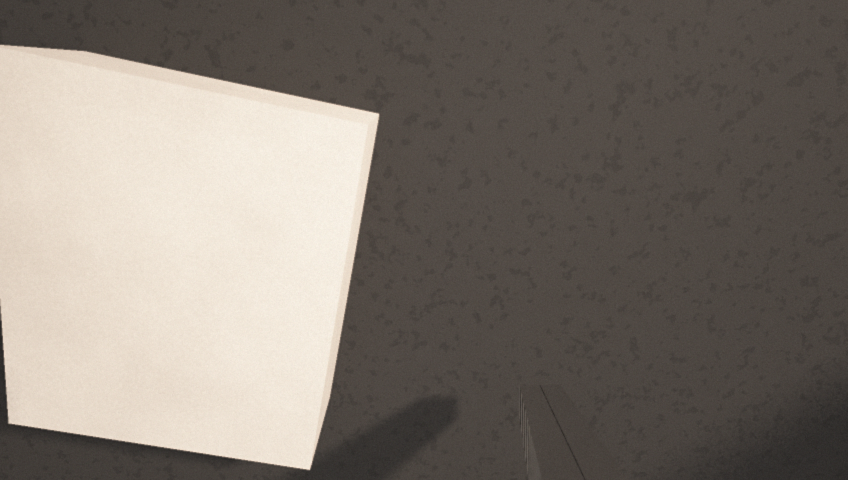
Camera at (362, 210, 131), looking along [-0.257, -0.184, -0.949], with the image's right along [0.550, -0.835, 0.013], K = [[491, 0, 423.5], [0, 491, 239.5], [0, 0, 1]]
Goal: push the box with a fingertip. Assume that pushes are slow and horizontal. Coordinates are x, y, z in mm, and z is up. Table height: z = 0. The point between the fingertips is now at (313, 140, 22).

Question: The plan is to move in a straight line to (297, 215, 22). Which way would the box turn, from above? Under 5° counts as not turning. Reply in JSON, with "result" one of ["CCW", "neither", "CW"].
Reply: {"result": "neither"}
